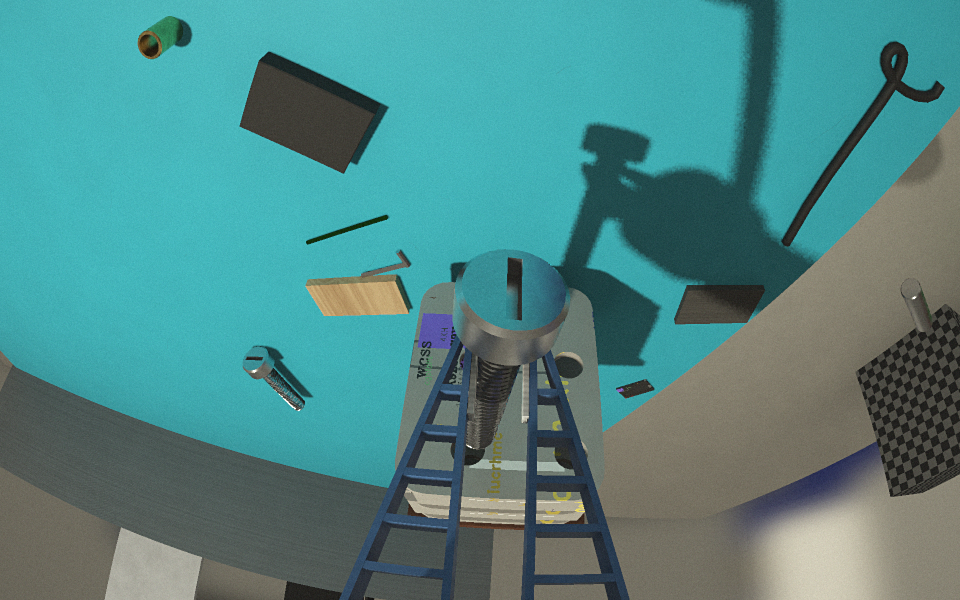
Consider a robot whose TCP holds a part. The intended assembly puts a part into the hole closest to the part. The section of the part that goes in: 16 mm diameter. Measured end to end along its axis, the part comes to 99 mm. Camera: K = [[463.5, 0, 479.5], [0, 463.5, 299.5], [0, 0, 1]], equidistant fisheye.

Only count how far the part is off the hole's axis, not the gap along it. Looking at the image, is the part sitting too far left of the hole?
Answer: No
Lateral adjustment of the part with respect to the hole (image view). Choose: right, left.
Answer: Left
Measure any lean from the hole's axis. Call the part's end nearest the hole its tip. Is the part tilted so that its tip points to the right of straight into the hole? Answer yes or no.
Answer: no
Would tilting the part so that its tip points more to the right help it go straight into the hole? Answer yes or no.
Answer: yes
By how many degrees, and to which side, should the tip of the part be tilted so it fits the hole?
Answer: 6.7° to the right
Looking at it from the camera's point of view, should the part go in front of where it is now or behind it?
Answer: behind
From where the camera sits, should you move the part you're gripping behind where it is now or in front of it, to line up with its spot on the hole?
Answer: Behind
